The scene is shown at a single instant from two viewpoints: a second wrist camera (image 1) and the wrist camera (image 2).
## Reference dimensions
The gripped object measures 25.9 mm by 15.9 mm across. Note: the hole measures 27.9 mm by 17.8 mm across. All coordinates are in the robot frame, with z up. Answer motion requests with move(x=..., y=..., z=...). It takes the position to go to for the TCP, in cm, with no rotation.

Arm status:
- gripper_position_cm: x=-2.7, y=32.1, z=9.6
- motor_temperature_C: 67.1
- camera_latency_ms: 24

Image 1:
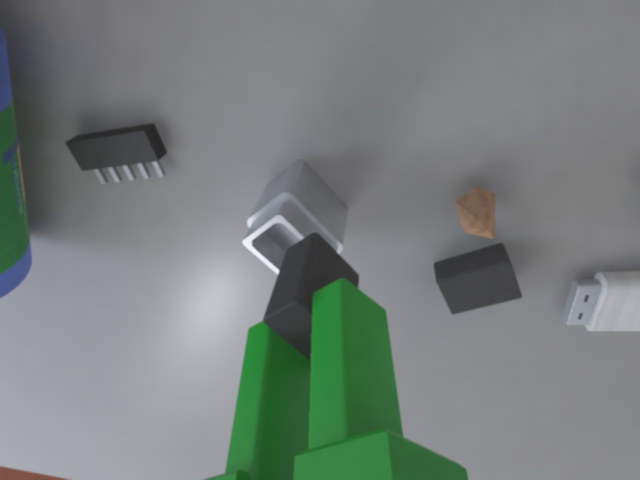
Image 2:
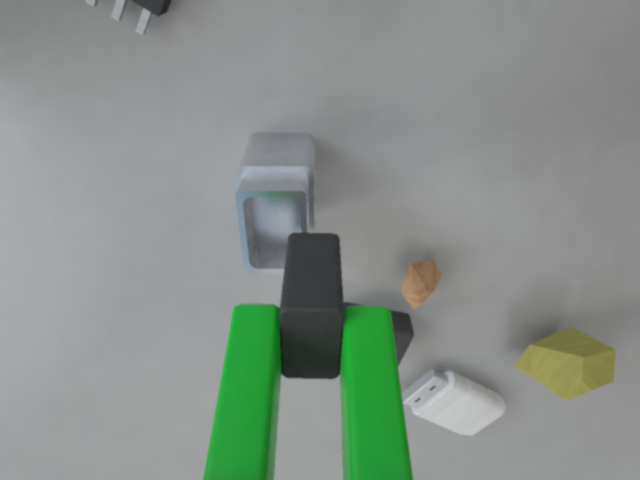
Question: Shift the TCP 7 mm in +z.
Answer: move(x=-2.7, y=32.1, z=10.3)
